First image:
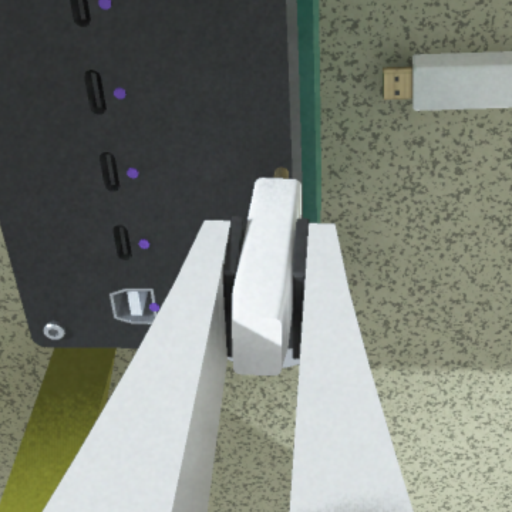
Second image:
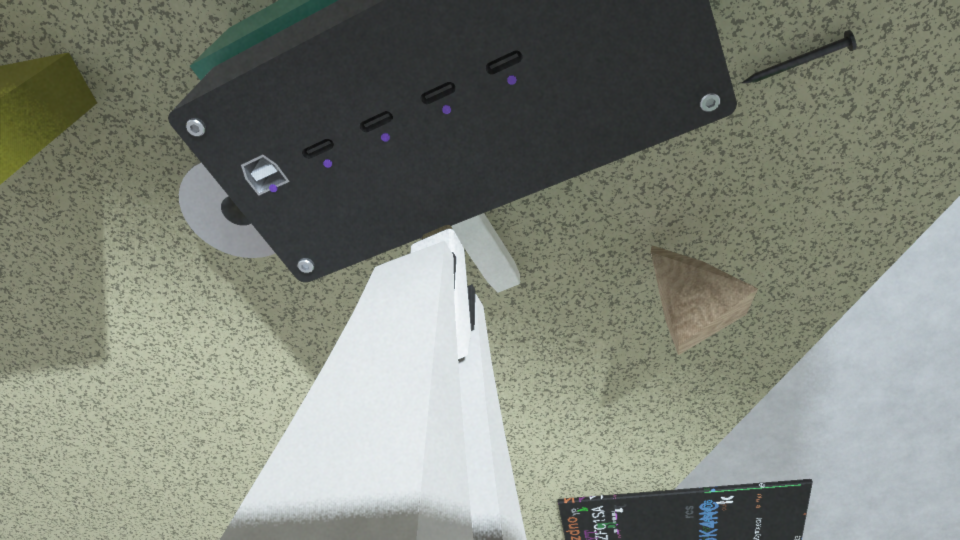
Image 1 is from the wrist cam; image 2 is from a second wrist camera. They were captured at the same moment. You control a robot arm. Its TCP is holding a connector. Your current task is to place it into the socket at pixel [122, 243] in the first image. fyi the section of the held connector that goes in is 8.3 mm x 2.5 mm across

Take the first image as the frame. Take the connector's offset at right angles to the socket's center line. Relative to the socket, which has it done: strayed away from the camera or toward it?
toward
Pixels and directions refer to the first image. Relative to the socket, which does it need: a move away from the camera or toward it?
away
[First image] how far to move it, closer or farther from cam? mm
farther, 23.5 mm
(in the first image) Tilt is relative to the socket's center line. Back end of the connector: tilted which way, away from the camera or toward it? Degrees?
Toward the camera, 6°
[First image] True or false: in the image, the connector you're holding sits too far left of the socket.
False
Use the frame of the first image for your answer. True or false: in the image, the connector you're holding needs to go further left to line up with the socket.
True
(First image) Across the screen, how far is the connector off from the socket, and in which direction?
26.3 mm to the right
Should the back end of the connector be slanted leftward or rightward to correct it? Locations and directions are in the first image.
It should be slanted rightward.
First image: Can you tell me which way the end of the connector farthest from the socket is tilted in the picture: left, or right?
Left
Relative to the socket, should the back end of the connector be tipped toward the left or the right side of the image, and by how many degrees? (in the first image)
Toward the right side, 2 degrees
